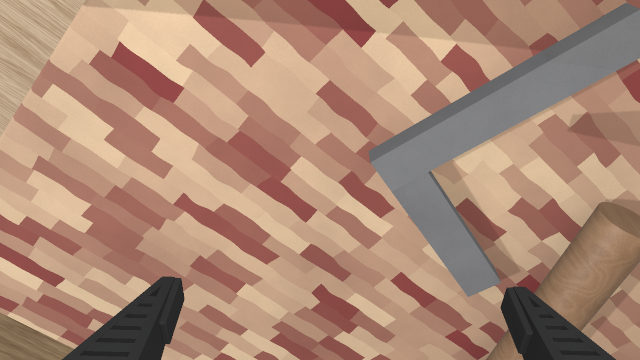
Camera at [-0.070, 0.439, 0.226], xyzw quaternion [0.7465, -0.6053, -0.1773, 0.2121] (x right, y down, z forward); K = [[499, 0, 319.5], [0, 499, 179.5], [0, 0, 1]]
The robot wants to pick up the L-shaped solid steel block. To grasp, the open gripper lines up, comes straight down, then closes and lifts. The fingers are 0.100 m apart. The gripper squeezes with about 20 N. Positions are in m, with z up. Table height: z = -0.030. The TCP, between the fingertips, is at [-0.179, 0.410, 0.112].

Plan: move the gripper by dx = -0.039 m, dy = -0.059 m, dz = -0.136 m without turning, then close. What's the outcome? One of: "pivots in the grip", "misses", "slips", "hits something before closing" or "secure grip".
pivots in the grip
